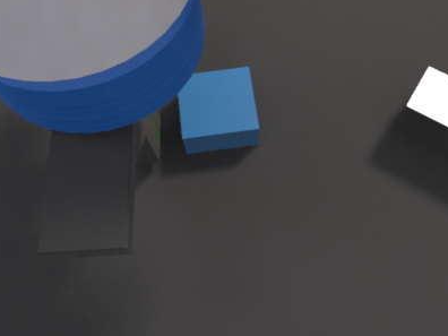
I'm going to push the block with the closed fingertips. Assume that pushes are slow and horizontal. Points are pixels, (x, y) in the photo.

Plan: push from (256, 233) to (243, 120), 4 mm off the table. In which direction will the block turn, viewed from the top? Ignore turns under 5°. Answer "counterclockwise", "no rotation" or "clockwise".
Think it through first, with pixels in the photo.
In the photo, it goes mostly up.
The center of mass is at (217, 110).
The push's line passes right of the center of mass.
Pushing up, right of the center of mass, turns it counterclockwise.
Answer: counterclockwise
